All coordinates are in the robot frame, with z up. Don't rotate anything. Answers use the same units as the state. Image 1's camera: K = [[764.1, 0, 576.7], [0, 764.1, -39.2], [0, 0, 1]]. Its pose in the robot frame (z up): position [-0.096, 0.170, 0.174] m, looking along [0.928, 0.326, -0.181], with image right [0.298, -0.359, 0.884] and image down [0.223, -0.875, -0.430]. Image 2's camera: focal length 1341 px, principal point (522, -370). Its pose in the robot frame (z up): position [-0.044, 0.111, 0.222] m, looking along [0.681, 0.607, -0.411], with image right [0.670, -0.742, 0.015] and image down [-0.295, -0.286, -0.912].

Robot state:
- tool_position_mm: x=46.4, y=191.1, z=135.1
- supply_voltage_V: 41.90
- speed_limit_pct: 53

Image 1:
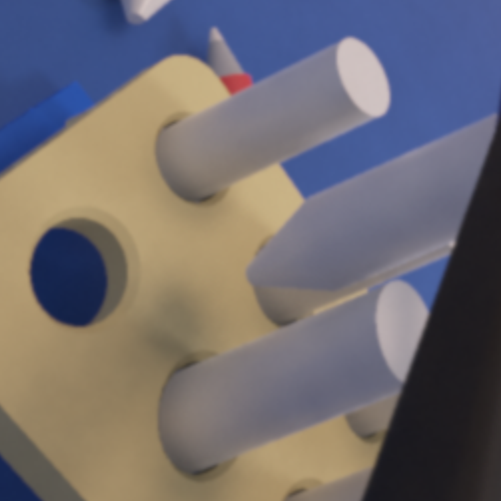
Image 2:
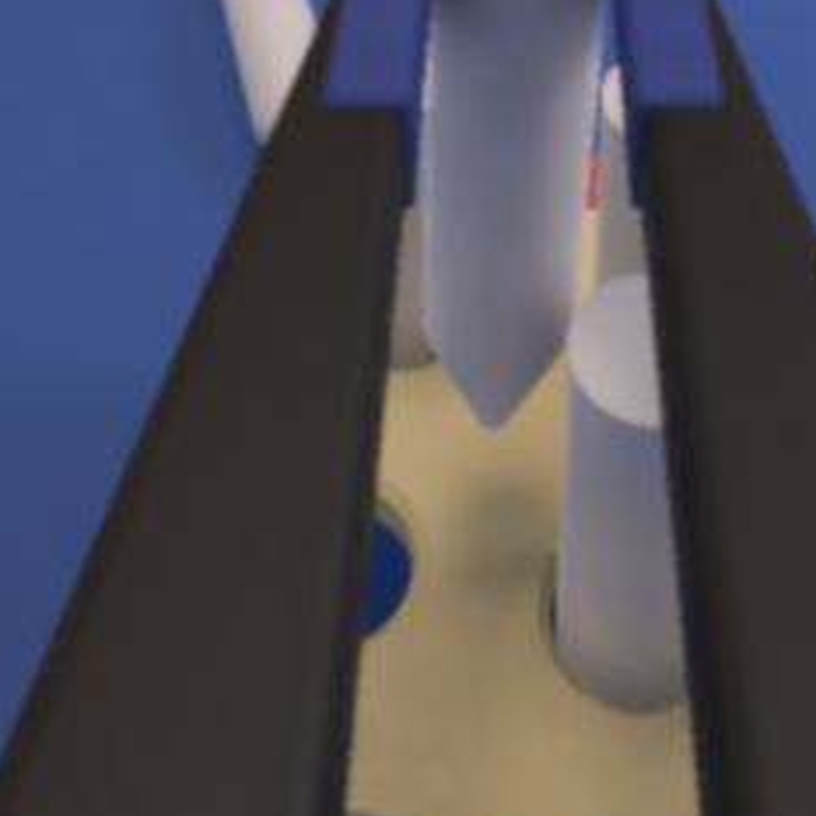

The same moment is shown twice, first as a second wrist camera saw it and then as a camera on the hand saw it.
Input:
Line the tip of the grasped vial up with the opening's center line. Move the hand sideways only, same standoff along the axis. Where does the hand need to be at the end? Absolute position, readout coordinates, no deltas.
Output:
x=29.3, y=202.2, z=135.1
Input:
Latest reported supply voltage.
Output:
41.90 V
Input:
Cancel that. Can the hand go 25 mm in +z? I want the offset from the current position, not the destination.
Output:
x=0.0, y=0.0, z=25.0
